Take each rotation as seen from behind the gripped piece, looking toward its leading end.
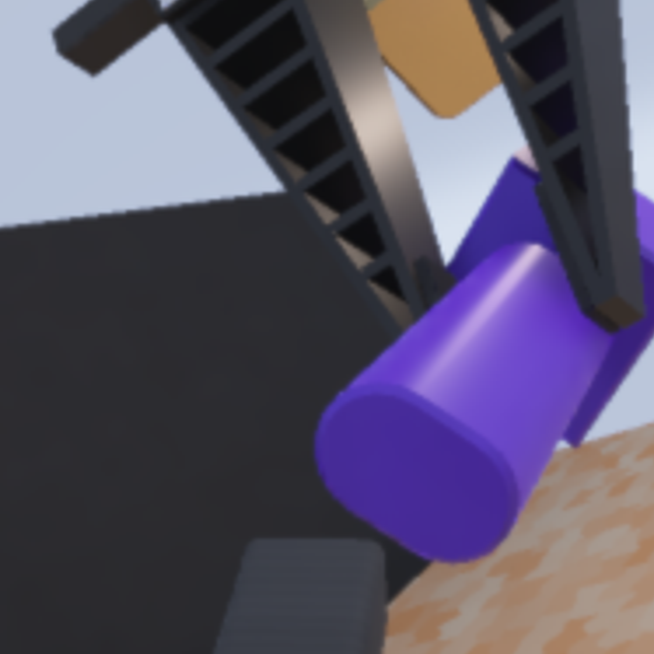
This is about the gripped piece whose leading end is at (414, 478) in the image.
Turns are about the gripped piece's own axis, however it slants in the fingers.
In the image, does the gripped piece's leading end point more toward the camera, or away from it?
Toward

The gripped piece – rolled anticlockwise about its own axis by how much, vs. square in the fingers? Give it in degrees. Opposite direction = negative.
-26
